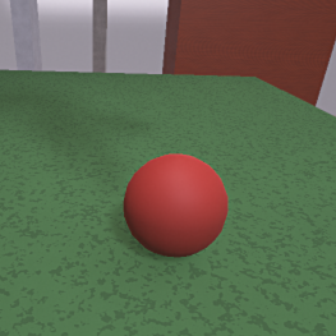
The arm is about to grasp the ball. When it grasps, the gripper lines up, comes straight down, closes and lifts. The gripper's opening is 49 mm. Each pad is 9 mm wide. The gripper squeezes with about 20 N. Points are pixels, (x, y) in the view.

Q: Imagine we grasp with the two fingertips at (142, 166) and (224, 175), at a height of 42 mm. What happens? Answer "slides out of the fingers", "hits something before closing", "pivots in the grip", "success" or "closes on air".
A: slides out of the fingers
